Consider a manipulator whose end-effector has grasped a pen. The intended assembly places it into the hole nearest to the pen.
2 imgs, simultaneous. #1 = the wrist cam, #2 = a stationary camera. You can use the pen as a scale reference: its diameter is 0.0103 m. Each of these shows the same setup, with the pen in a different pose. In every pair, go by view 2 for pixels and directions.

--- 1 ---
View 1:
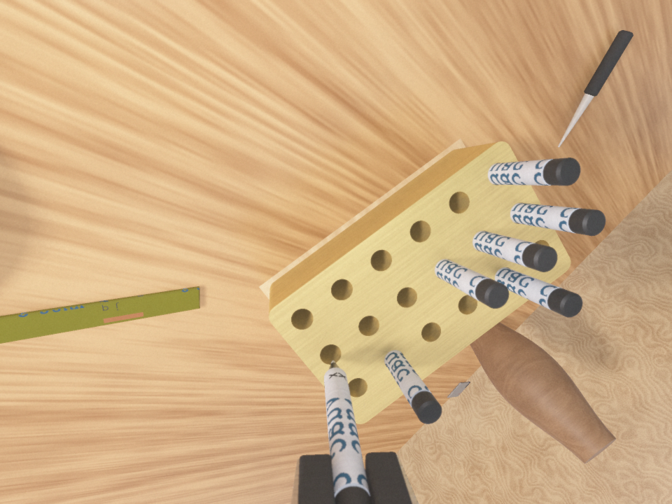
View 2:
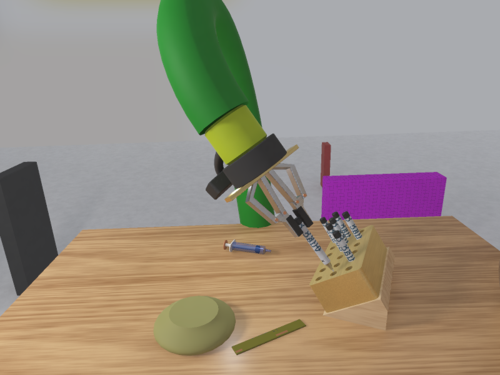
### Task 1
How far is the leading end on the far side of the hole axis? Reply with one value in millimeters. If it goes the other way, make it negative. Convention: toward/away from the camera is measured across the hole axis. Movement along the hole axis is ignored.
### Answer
-2
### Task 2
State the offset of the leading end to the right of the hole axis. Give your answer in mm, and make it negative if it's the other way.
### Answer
2

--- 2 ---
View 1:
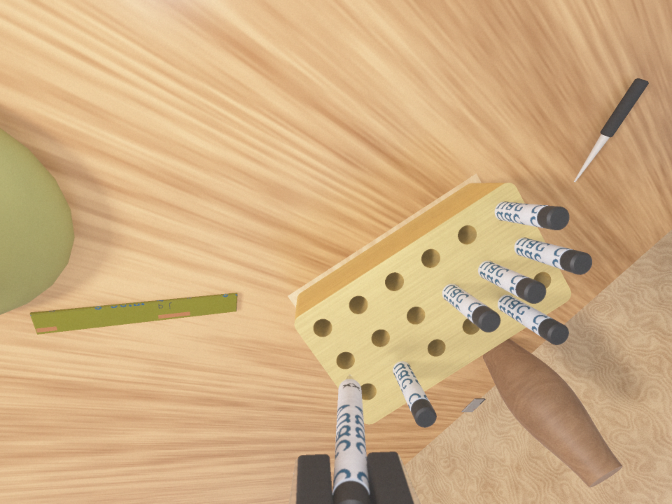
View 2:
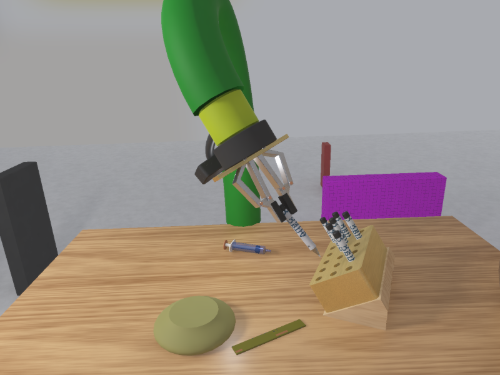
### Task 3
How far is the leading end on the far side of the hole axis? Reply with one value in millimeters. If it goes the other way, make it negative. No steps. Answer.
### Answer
5
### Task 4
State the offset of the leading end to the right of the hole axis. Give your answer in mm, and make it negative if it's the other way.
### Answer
-4

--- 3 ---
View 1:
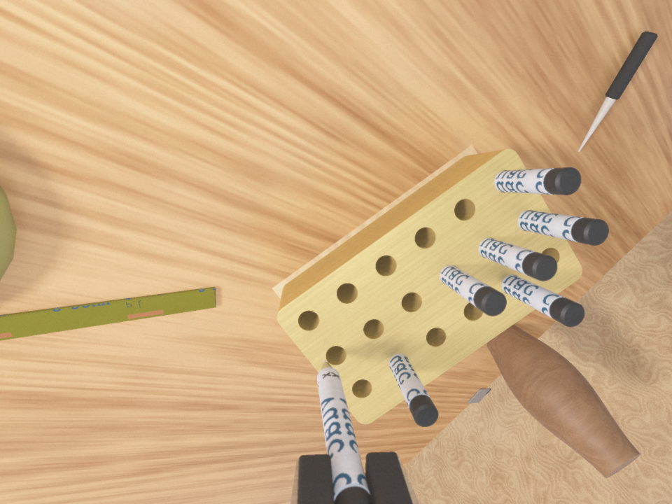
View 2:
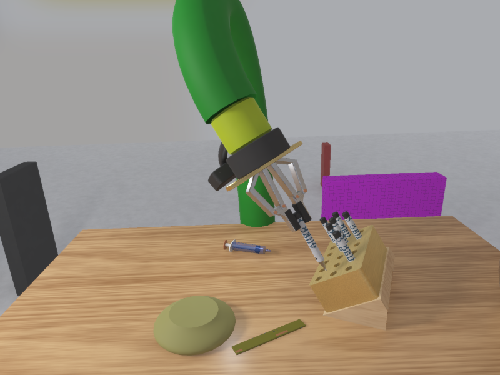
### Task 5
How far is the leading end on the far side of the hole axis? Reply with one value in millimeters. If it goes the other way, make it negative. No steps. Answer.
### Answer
-1
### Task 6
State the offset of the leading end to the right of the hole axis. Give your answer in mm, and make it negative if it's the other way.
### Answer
-6
